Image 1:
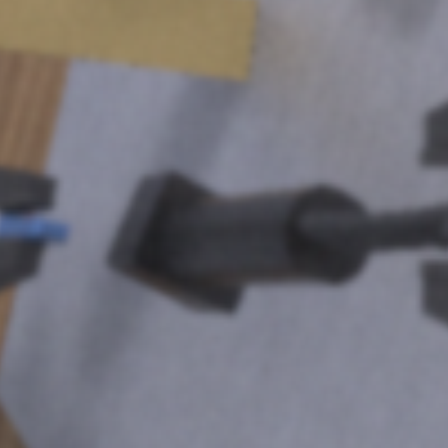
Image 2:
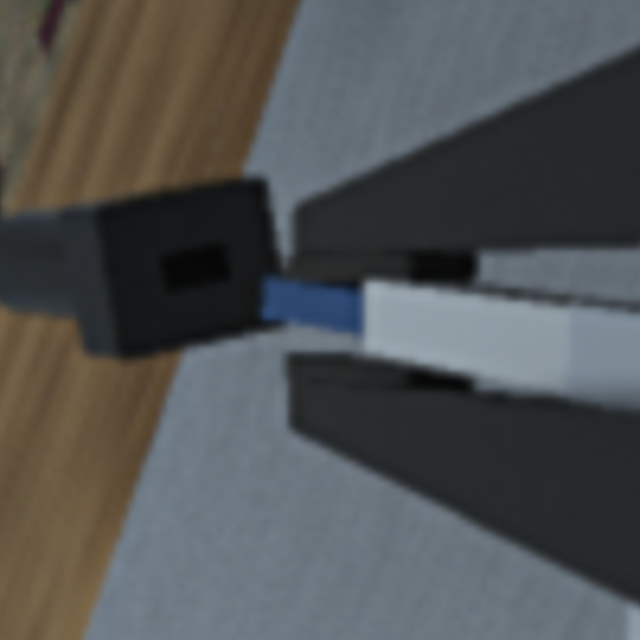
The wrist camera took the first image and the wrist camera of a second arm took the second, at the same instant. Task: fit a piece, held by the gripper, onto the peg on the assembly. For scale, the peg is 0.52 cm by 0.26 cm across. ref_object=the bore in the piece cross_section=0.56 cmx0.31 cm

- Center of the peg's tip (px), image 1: (53, 230)
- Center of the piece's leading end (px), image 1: (172, 245)
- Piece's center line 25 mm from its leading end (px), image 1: (266, 239)
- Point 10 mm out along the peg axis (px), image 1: (81, 231)
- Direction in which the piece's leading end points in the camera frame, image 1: [-0.36, 0.04, 0.93]
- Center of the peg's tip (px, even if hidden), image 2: (296, 298)
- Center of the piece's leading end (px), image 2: (195, 267)
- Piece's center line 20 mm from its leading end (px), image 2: (107, 263)
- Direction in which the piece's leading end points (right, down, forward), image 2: [0.25, 0.03, -0.97]
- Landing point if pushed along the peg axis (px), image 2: (353, 290)
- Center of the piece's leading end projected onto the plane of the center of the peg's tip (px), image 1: (79, 242)
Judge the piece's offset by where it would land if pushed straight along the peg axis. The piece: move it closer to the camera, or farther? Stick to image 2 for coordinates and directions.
Closer
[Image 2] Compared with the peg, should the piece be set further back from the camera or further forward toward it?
Further forward
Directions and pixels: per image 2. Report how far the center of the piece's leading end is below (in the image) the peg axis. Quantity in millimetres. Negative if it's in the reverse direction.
-1.1
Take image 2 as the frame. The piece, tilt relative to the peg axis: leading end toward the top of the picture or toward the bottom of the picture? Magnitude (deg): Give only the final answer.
Up, 2°
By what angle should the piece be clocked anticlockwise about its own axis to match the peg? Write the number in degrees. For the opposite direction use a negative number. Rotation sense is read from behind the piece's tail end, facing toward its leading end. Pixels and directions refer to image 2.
12
